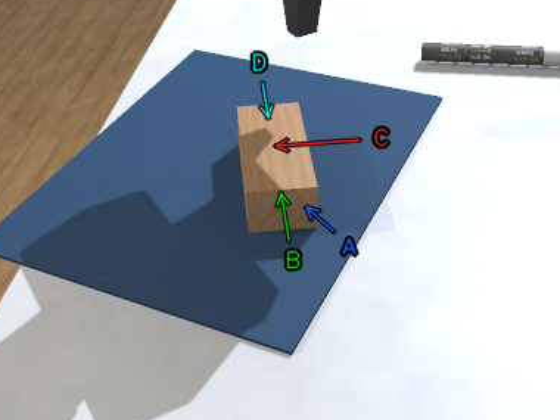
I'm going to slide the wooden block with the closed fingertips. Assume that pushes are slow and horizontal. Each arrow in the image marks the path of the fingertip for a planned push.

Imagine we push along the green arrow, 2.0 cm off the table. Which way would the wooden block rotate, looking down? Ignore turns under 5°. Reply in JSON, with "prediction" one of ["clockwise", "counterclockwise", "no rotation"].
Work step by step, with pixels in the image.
The push goes from (289, 240) to (281, 193).
In the image, it goes mostly up.
The center of mass is at (274, 163). Projected to the push's height, it's at (274, 158).
The push's line passes through the center of mass.
Pushing up, through the center of mass, slides it with almost no turn.
Answer: {"prediction": "no rotation"}
